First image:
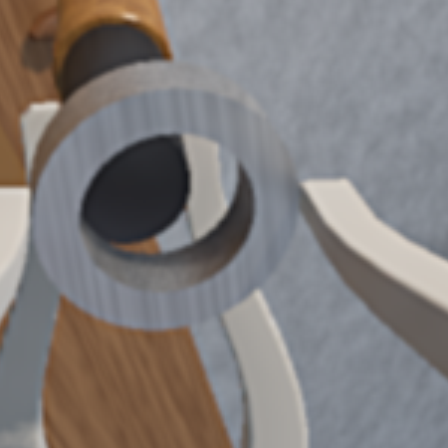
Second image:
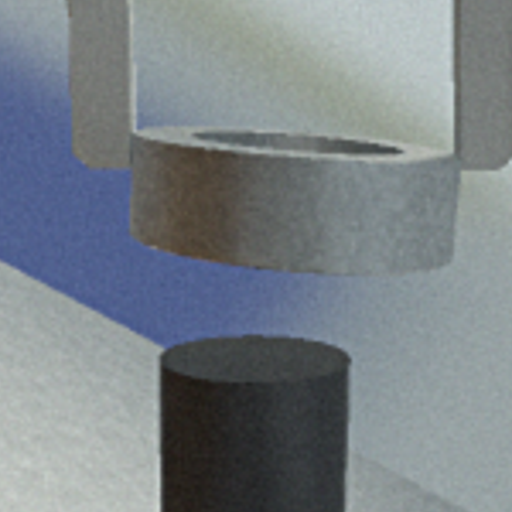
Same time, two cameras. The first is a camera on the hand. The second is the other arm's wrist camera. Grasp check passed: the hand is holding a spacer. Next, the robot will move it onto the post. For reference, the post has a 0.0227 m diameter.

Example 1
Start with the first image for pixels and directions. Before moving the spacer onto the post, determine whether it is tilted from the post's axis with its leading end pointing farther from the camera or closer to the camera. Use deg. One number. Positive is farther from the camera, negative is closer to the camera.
-1
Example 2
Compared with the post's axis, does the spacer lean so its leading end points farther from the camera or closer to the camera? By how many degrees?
1° closer
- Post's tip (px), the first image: (124, 185)
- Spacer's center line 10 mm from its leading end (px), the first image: (166, 209)
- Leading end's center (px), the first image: (156, 180)
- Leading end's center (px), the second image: (290, 243)
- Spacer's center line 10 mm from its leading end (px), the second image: (296, 160)
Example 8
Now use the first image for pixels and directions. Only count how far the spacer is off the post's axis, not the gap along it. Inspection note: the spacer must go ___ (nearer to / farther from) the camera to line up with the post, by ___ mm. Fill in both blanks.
Farther from, 6.0 mm
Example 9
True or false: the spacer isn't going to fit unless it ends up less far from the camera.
False
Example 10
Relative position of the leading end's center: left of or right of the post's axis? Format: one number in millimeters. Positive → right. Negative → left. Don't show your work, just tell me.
5.2
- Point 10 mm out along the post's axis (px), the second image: (254, 273)
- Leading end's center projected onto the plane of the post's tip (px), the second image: (290, 344)
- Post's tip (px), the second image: (254, 357)
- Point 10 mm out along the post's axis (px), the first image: (126, 211)
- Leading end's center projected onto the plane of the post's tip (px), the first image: (151, 148)
